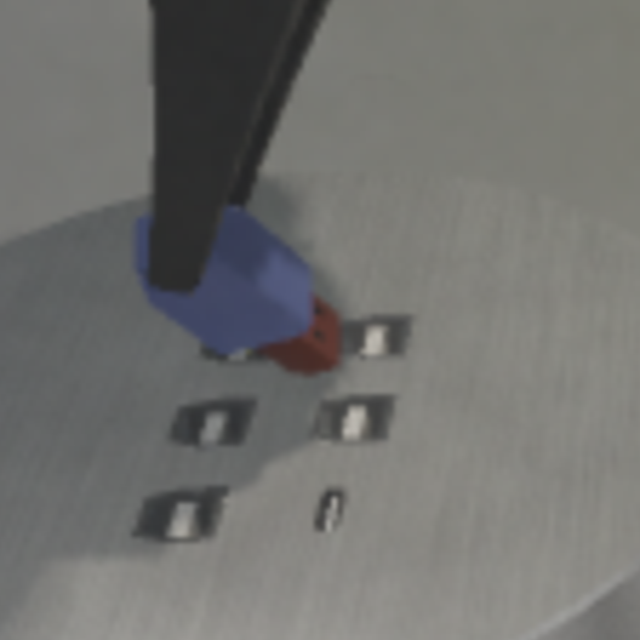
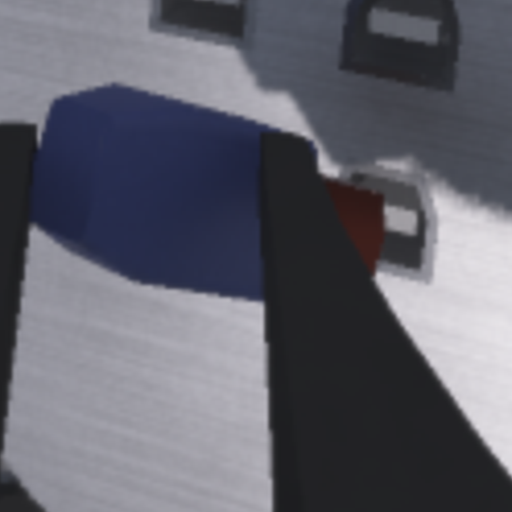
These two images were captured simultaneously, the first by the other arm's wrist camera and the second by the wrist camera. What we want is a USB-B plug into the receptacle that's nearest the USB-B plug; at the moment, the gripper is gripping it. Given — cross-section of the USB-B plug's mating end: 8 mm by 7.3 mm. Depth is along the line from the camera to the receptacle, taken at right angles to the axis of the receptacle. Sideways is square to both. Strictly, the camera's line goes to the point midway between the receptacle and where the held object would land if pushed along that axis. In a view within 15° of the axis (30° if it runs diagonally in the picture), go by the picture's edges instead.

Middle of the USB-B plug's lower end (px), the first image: (315, 348)
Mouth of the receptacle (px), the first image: (353, 418)
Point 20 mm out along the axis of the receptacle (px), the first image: (334, 294)
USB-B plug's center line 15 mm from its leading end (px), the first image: (253, 299)
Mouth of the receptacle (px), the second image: (380, 218)
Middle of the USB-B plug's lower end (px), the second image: (349, 227)
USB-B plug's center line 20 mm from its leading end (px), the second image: (190, 193)
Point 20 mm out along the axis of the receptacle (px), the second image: (322, 303)
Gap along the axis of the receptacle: 11.7 mm
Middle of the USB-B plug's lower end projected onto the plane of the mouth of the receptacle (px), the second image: (382, 183)
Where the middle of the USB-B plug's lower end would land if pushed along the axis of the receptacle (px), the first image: (327, 420)
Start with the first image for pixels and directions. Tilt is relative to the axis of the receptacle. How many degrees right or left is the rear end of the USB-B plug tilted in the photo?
25° left.
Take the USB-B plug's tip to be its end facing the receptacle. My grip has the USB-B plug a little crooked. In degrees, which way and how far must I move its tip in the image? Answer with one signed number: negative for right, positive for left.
25°
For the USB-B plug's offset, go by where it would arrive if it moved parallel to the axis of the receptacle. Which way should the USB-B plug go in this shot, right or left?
It should go right.
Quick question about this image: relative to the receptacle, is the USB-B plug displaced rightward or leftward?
It's displaced leftward.
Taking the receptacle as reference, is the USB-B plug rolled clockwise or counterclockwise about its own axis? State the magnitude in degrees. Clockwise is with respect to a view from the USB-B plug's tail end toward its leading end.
0°
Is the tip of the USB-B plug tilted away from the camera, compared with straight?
Yes
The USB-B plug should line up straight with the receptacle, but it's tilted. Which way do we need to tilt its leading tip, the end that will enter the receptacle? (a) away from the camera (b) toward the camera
b
